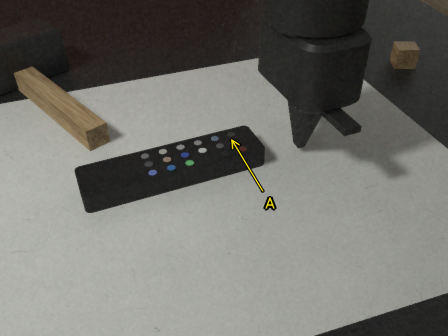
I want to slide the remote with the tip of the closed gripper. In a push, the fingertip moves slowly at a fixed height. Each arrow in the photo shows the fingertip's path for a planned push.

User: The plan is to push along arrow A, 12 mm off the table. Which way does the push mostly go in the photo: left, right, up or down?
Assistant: up

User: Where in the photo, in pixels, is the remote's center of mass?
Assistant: (172, 166)

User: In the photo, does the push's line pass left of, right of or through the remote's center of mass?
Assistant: Right of it

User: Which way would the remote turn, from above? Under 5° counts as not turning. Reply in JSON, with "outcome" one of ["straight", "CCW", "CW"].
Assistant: {"outcome": "CCW"}
